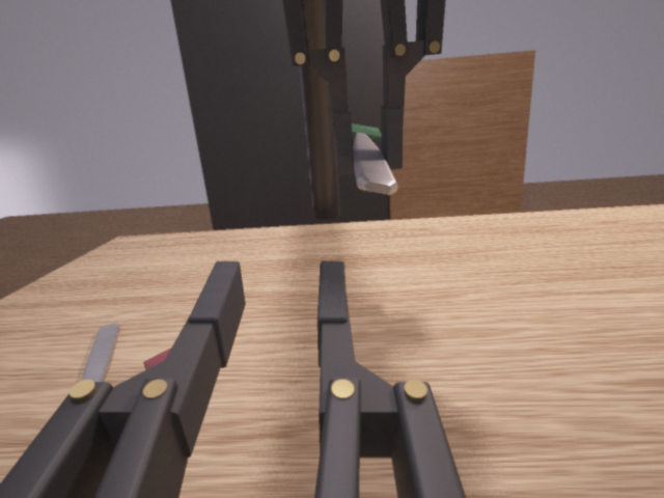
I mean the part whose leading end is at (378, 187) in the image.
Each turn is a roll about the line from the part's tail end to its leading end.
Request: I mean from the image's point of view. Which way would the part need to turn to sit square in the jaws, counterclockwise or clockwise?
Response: Counterclockwise
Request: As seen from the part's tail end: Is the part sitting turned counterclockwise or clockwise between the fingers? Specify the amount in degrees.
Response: Counterclockwise, 14°
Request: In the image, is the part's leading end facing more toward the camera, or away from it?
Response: Toward
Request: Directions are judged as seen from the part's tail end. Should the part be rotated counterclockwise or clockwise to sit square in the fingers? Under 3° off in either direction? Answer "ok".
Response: Clockwise
